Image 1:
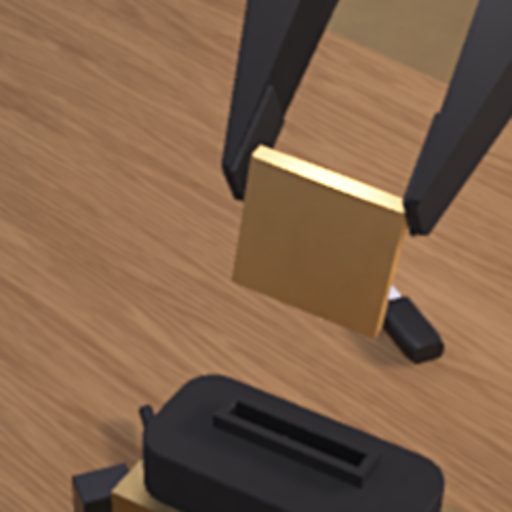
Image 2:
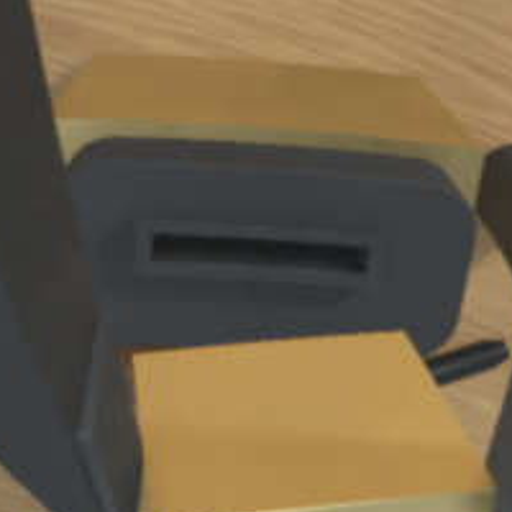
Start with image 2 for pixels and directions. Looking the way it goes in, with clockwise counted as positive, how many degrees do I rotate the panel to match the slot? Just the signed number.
+6

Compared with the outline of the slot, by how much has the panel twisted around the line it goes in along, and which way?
Anticlockwise, 6°.

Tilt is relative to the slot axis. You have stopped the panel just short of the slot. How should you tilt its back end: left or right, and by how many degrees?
Left, 7°

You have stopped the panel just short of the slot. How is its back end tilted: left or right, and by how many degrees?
Right, 7°

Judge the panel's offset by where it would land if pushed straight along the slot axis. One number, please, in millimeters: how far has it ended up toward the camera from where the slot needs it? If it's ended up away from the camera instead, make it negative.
+1.2 mm
